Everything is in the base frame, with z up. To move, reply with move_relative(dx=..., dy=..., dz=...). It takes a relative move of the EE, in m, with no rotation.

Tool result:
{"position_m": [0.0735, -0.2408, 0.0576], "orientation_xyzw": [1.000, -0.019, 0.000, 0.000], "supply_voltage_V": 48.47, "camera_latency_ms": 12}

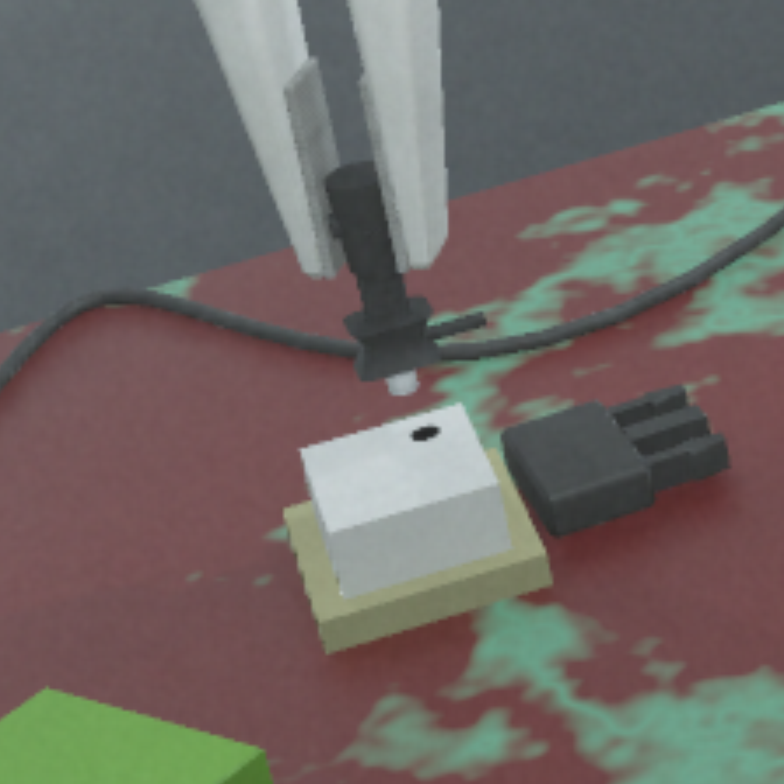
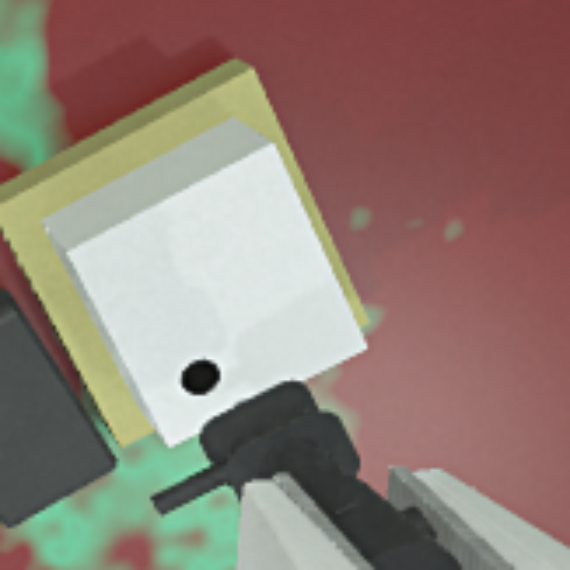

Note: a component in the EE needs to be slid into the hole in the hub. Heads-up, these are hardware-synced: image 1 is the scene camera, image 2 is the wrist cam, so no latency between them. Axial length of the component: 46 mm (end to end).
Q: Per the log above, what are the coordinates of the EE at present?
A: [0.0735, -0.2408, 0.0576]
